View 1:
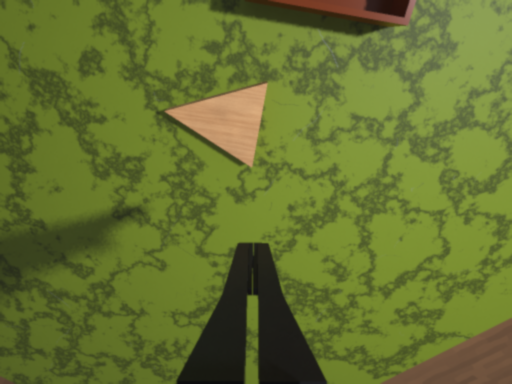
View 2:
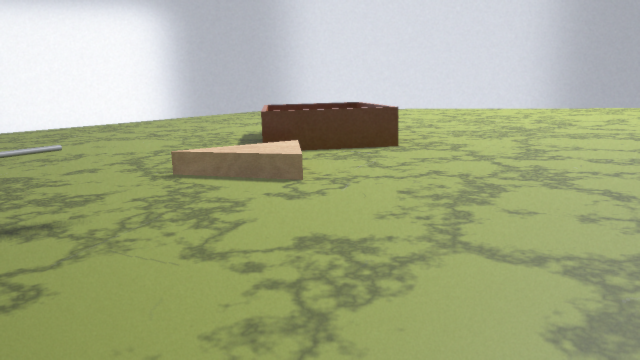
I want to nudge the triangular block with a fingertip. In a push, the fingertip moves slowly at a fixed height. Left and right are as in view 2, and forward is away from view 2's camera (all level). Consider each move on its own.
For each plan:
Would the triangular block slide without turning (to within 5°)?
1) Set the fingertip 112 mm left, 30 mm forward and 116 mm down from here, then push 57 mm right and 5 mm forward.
Yes.
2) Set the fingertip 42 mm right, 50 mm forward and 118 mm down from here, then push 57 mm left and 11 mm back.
Yes.
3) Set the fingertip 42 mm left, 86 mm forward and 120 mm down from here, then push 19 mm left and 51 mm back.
No.
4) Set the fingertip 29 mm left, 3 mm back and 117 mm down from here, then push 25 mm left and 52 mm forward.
No.
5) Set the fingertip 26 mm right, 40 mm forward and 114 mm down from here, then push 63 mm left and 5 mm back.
Yes.
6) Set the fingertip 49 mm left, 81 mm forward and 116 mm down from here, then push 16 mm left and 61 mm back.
No.
